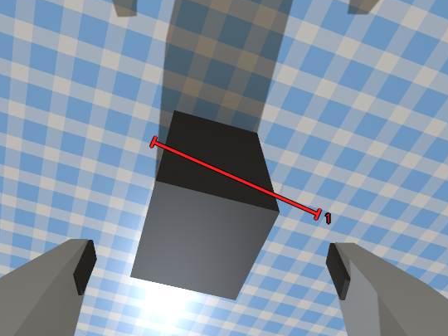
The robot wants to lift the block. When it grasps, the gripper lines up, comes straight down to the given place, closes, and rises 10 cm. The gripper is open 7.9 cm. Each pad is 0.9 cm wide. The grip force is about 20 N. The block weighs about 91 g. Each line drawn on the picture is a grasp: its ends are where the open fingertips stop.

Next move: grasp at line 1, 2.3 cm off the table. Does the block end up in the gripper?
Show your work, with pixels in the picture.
Open fingertips: [153, 141] and [317, 214]
Way in: clear.
The fingers overlap it by 3.5 cm from their tips.
Width at the pads: 3.9 cm
Once gripped, the pads press on it head-on.
Weight: about 91 g
Center of mass: [201, 195], 1.1 cm horizontally from the middle of where it's gripped
The pads can hold that.
Answer: Yes
